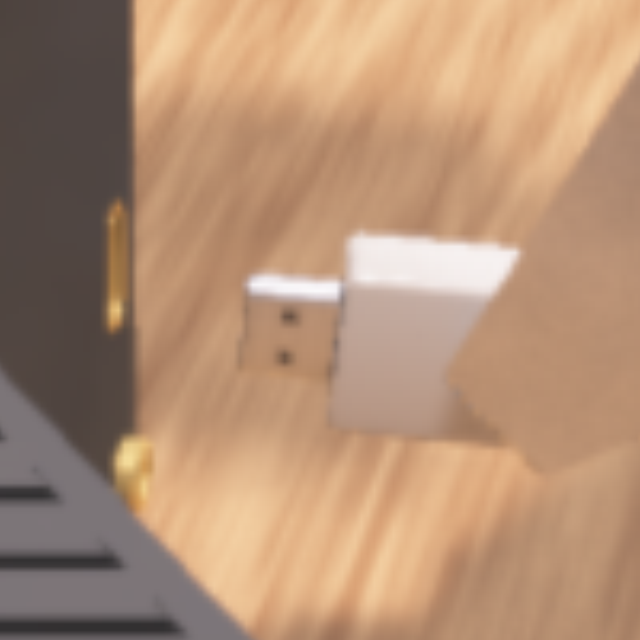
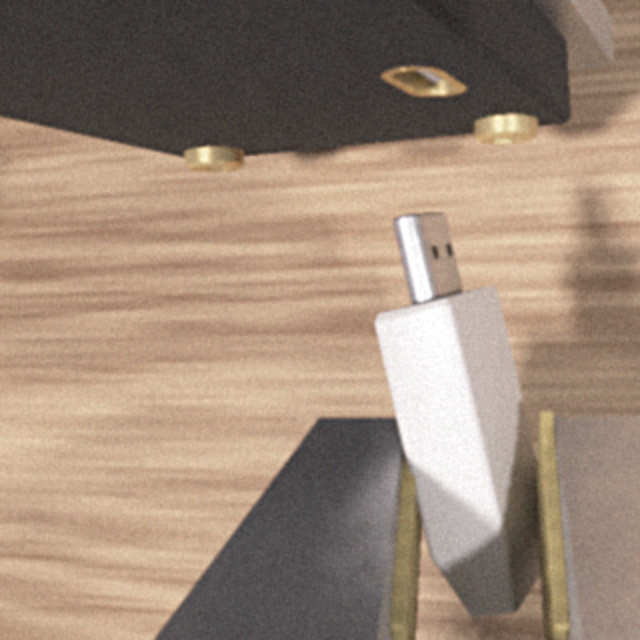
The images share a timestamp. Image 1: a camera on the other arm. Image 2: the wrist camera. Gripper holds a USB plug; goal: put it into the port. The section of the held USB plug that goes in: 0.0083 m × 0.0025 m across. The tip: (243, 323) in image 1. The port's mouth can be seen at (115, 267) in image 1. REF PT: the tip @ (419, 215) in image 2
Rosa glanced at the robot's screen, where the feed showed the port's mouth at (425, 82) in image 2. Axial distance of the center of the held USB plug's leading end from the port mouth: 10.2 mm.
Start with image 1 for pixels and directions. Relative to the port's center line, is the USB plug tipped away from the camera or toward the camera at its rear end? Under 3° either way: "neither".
Away

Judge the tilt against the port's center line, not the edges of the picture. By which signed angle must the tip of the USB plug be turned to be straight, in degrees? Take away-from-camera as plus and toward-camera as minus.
+10°

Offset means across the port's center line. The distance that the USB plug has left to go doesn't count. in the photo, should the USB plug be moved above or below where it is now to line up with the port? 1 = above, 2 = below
1

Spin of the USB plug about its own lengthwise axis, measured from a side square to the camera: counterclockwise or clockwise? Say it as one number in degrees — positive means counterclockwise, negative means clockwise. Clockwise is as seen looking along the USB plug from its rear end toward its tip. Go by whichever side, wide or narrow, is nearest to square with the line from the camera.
33

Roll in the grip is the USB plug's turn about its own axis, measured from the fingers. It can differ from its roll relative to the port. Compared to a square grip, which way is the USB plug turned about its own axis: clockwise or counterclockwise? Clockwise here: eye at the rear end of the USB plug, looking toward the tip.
Counterclockwise

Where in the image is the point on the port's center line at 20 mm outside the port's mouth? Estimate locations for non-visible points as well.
(380, 295)

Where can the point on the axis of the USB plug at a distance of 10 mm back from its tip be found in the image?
(378, 337)

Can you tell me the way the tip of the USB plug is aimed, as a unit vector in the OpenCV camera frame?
[-0.99, -0.11, 0.12]

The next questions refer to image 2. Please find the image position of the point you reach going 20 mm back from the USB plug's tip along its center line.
(474, 452)

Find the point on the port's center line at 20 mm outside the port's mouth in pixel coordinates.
(438, 335)

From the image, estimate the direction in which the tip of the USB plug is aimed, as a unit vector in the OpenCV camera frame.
[-0.23, -0.97, -0.01]

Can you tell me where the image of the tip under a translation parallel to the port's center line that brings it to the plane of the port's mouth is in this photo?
(412, 91)

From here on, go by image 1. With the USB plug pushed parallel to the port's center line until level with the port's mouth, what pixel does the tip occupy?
(109, 308)
